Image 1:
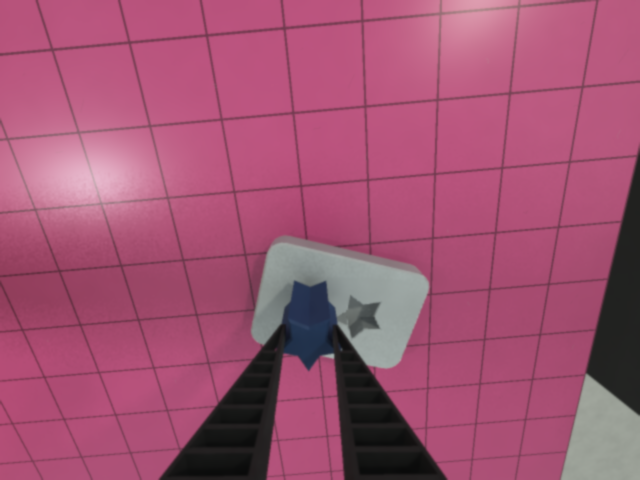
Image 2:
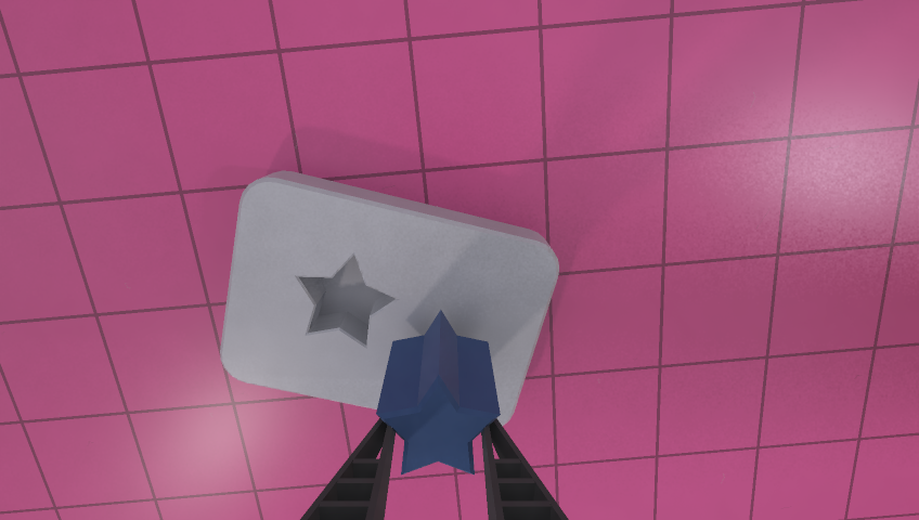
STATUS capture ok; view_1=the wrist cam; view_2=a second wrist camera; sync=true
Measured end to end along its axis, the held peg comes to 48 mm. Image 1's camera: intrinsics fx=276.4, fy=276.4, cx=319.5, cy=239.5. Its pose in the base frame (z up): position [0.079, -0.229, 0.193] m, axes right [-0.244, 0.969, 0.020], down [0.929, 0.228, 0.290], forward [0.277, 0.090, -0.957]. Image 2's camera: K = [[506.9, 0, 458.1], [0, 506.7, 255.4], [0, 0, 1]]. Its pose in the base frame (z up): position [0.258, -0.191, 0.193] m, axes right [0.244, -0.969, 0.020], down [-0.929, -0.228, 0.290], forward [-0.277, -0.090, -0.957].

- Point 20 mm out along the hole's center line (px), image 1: (364, 334)
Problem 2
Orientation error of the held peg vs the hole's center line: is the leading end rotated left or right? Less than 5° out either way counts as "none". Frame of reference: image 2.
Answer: none
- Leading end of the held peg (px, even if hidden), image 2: (440, 353)
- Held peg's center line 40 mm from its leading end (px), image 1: (309, 335)
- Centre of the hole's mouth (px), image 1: (359, 317)
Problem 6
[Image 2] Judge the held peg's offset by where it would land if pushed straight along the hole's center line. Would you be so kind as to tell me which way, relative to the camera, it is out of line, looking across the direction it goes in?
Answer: Away from the camera
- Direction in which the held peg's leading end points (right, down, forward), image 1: [-0.02, -0.29, 0.96]
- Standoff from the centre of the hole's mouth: 5 mm
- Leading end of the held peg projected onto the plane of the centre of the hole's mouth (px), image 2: (440, 347)
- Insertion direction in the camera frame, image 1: [-0.02, -0.29, 0.96]
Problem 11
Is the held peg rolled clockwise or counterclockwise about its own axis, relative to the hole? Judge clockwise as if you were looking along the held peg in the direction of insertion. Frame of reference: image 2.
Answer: Counterclockwise
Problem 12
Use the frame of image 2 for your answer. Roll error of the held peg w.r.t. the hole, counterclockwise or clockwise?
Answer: Counterclockwise
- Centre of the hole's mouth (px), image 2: (344, 303)
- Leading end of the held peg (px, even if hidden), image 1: (310, 299)
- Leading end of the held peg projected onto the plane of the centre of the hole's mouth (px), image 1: (310, 295)
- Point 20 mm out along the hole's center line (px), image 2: (332, 326)
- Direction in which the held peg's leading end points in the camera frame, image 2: [-0.02, -0.29, 0.96]
